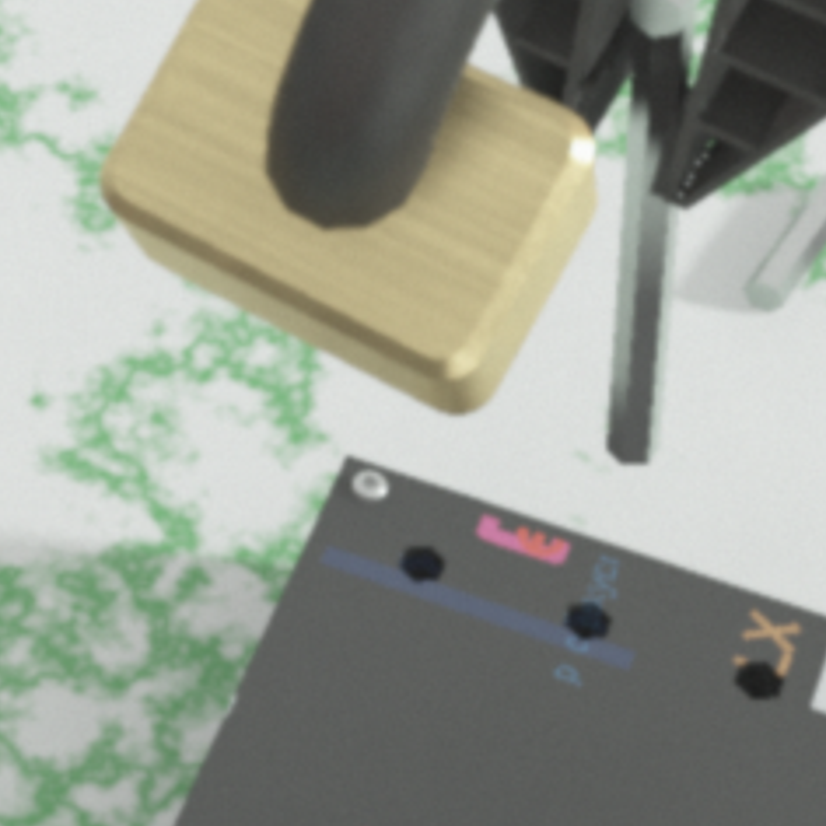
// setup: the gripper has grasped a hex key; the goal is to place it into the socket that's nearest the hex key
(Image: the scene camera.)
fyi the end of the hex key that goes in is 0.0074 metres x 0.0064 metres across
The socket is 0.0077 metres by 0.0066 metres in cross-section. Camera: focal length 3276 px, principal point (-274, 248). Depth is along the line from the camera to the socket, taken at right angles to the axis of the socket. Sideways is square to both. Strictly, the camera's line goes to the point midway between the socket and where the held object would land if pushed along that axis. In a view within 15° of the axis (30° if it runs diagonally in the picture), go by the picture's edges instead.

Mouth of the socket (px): (587, 621)
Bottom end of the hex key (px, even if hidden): (632, 451)
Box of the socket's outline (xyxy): [562, 602, 612, 640]
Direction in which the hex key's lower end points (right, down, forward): [0.13, 0.73, 0.67]
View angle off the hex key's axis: 44°
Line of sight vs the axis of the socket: 37°
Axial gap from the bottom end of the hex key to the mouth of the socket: 36.0 mm
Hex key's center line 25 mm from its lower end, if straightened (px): (660, 336)
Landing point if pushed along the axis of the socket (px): (594, 601)

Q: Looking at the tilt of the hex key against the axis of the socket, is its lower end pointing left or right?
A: Right

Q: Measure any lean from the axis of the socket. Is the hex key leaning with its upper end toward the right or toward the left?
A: Its upper end is leaning toward the left.

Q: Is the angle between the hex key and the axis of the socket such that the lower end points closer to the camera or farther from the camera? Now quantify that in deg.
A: 4° closer

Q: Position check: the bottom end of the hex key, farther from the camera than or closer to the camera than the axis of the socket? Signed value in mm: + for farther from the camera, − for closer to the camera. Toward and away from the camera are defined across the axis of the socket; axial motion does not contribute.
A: 3.9

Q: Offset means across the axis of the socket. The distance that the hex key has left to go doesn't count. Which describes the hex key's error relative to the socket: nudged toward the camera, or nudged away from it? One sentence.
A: It's nudged away from the camera.
